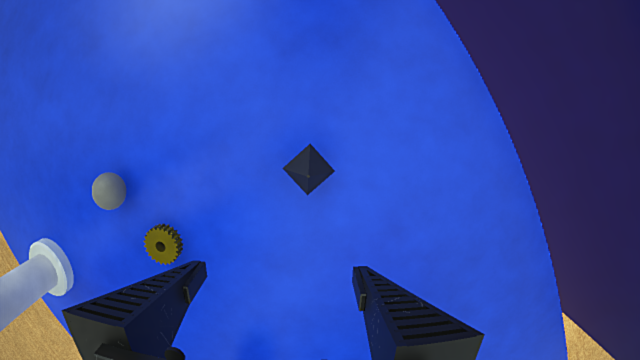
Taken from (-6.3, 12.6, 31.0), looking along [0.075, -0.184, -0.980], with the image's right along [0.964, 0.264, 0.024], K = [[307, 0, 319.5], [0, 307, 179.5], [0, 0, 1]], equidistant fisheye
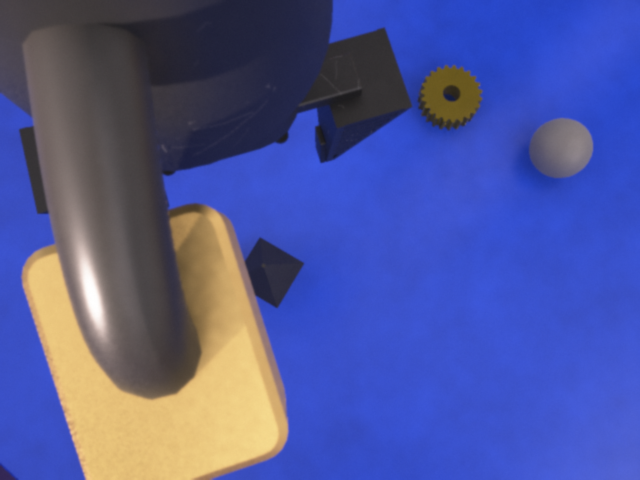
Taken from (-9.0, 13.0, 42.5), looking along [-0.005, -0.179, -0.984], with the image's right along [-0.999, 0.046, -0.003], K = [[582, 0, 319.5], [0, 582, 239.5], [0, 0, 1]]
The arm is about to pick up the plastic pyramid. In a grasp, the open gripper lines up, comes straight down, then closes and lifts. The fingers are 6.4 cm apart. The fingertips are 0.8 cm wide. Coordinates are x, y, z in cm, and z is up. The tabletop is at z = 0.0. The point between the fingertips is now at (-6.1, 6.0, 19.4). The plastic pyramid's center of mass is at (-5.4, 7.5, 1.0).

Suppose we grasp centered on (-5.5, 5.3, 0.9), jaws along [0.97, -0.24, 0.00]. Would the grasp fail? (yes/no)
yes
